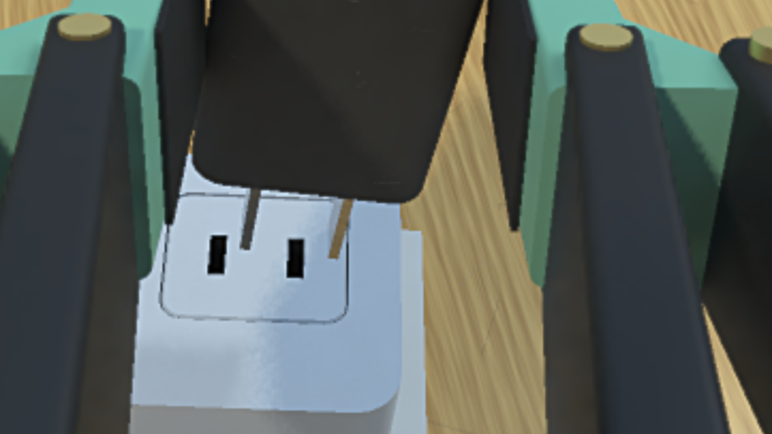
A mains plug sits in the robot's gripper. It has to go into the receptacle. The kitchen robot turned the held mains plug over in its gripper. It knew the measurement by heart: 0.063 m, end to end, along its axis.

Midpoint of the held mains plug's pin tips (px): [289, 238]
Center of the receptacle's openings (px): [256, 256]
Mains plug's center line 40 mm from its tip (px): [333, 39]
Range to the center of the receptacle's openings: 22.4 cm
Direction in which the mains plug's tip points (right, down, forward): [-0.17, 0.66, 0.73]
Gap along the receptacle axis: 22 mm
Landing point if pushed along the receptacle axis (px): [285, 315]

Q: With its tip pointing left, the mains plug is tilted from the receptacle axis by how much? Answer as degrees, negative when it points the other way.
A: 6

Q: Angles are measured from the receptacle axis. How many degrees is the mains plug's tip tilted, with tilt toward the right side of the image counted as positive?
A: -6°

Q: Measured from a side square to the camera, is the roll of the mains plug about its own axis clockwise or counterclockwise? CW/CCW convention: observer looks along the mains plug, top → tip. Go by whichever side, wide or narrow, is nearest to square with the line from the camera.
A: Counterclockwise

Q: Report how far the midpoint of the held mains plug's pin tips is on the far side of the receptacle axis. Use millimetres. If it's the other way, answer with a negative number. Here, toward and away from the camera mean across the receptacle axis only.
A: -11

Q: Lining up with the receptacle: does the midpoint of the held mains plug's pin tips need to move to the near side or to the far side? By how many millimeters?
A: Far side, 11 mm

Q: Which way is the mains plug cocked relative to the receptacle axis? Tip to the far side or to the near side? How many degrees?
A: Near side, 6°
